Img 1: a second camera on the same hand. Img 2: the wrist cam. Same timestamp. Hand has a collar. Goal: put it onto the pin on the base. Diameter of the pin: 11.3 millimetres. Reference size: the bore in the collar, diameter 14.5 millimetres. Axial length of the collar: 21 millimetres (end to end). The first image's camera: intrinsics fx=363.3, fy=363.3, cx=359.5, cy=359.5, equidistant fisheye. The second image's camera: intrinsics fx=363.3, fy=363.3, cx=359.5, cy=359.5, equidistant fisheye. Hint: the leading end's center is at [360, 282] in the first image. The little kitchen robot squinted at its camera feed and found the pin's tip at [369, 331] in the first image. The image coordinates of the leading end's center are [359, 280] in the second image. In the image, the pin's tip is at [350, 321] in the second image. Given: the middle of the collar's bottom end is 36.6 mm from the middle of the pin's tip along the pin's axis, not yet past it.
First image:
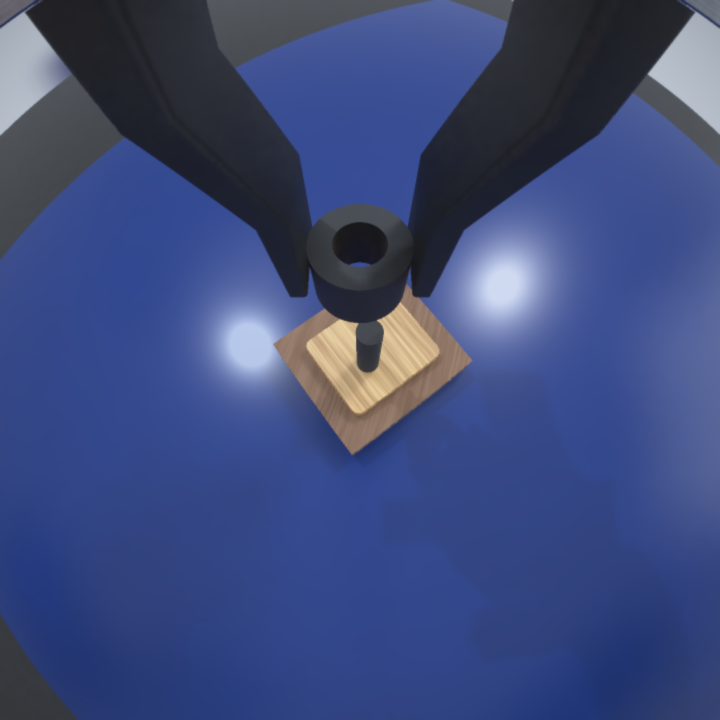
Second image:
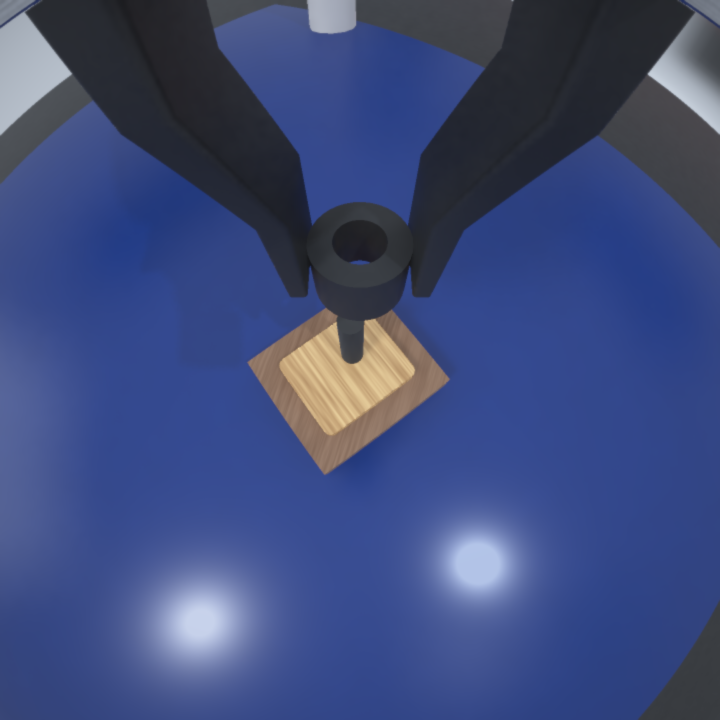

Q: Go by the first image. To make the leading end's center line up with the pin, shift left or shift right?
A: right
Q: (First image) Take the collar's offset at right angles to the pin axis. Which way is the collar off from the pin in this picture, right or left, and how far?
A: Left, 4 mm
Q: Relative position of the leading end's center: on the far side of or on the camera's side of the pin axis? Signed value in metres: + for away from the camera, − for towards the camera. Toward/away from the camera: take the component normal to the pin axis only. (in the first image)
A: +0.002
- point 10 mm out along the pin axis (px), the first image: [370, 321]
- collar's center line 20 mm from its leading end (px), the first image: [360, 244]
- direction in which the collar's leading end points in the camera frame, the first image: [0.00, 0.30, 0.96]
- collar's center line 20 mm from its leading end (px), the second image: [359, 242]
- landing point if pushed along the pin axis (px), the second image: [359, 325]
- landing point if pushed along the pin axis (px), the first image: [360, 327]
